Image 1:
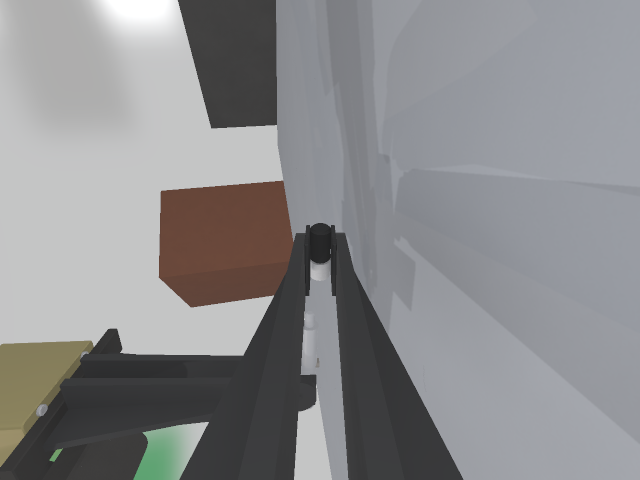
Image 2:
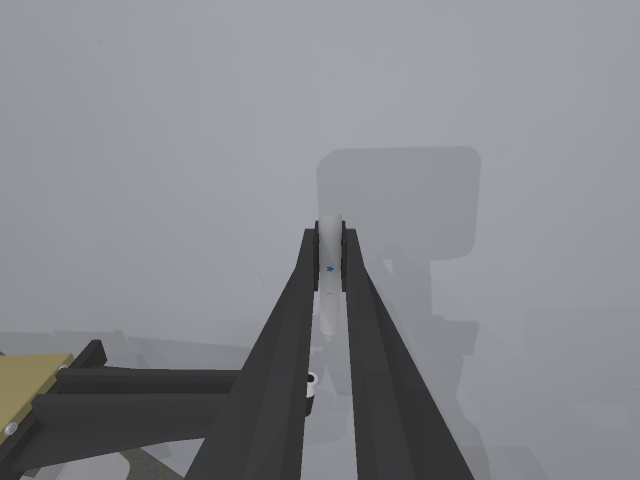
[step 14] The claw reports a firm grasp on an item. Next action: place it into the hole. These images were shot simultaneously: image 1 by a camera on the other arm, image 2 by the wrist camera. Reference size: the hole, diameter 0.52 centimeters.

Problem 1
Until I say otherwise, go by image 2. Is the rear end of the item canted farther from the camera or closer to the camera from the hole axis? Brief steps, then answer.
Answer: Tip at [329, 340]
50 mm back along its center line: [330, 243]
If it were straight, that would be at [351, 242]
The difference has a component of 2.7 px closer to the camera
At about 1.0 px/mm, that's 2.7 / 1.0 = 2.7 mm
Its rear end leans asin(2.7 / 50) = 3° that way, so its tip points farther from the camera
Final answer: Closer
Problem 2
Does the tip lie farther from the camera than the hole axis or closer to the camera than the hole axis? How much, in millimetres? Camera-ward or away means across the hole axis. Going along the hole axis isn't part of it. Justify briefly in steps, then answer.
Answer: Image 2: tip at [329, 340], hole at [309, 378]
Image 1: tip at [309, 312], hole at [319, 274]
Let g be the gap along the axis, d the offset away from image 2's camera, and s the offset to the right in image 2
s ≈ 5.9 mm
In image 2 it looks 17.3 mm out along the axis: 0.69 g + 0.73 d - 0.02 s = 17.3
In image 1 it looks -4.5 mm across the axis (right is positive): 0.97 d - 0.23 s = -4.5
Solving: g = 28.7 mm, d = -3.2 mm
Final answer: 3.2 mm closer
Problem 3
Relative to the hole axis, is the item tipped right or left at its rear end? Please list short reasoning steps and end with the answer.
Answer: Tip at [329, 340]
50 mm back along its center line: [330, 243]
If it were straight, that would be at [351, 242]
The difference has a component of 20.5 px left
At about 2.53 px/mm, that's 20.5 / 2.53 = 8.1 mm
Its rear end leans asin(8.1 / 50) = 9° that way, so its tip points right
Final answer: Left
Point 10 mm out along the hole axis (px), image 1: [319, 291]
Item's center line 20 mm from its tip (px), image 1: [308, 344]
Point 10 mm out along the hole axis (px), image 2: [312, 363]
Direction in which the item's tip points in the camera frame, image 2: [0.01, 0.90, 0.43]
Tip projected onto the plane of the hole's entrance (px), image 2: [319, 386]
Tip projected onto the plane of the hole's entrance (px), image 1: [309, 267]
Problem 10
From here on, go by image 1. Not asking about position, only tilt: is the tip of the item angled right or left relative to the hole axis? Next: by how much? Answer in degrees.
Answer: 1° right
